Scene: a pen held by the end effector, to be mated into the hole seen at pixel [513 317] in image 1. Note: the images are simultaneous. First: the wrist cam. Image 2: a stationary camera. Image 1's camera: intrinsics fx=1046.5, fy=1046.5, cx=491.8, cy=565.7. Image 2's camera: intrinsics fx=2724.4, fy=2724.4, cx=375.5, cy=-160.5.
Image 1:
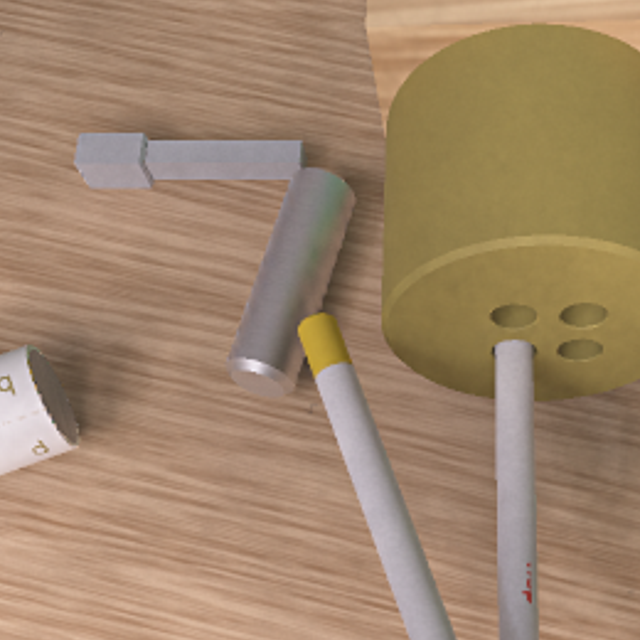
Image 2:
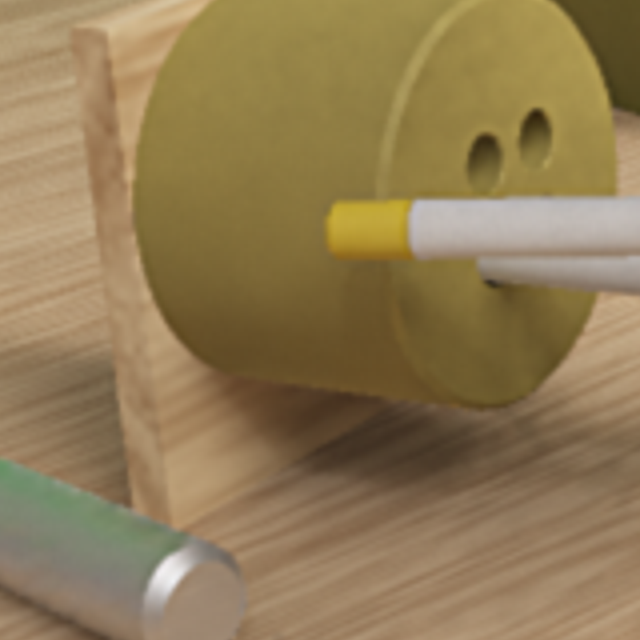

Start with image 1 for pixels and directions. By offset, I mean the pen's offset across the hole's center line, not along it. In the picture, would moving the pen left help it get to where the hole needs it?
No
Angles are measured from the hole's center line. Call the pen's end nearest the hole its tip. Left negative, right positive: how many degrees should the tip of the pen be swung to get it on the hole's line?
20°
